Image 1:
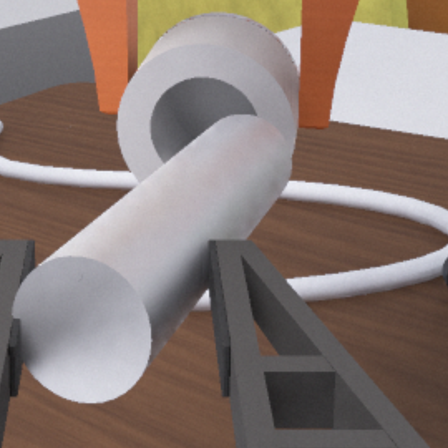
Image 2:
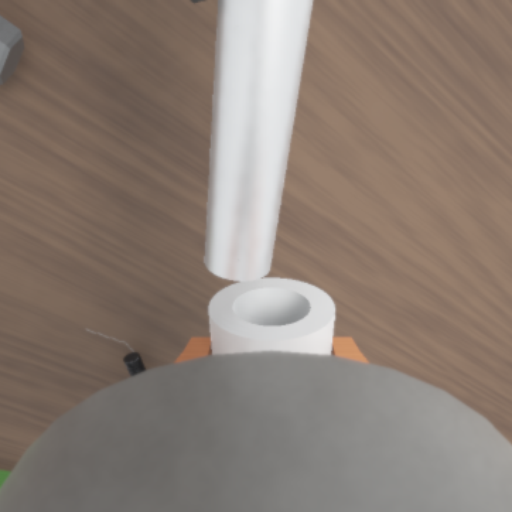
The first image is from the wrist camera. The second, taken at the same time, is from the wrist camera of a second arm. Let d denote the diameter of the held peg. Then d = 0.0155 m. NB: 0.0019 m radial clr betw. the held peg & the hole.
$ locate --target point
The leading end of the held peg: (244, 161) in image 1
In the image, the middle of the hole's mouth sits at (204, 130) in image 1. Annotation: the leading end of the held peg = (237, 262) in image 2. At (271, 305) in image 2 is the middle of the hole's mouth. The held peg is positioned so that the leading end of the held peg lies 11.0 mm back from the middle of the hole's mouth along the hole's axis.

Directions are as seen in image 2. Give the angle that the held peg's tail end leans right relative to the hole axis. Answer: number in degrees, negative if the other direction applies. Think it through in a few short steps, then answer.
Tip at (237, 262)
30 mm back along its center line: (252, 127)
If it were straight, that would be at (232, 122)
The difference has a component of 20.2 px right
At about 5.12 px/mm, that's 20.2 / 5.12 = 3.9 mm
Its tail end leans asin(3.9 / 30) = 7° that way, so its tip points left
Answer: 7

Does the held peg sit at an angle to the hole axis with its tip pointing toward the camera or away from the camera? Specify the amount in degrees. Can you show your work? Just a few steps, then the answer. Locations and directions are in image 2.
If it were straight, the held peg would be seen about 66° from end-on
It's seen about 60° from end-on
Its tail end leans 66 - 60 = 6° toward the camera, so its tip points away from the camera
Answer: Away, 6°

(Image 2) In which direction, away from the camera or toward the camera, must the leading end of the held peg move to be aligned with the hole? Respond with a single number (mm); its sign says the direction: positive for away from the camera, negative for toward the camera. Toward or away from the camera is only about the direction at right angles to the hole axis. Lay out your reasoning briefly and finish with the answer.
Image 2: tip at (237, 262), hole at (271, 305)
Image 1: tip at (244, 161), hole at (204, 130)
Let g be the gap along the axis, d the offset away from image 2's camera, and s the offset to the right in image 2
s ≈ -8.0 mm
In image 2 it looks 9.9 mm out along the axis: 0.87 g + 0.49 d + 0.02 s = 9.9
In image 1 it looks 2.0 mm out along the axis: 0.35 g + 0.87 d + 0.35 s = 2.0
Solving: g = 10.9 mm, d = 1.1 mm
Answer: -1.1
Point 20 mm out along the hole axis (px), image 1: (187, 172)
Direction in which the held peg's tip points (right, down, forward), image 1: [0.32, -0.07, 0.95]
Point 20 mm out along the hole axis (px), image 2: (272, 226)
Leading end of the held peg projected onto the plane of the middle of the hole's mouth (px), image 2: (239, 303)
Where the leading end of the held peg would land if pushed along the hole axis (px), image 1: (251, 138)

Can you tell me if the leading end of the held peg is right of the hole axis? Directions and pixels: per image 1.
Yes

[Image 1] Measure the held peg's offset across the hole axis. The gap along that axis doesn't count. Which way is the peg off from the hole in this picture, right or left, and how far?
Right, 7.9 mm
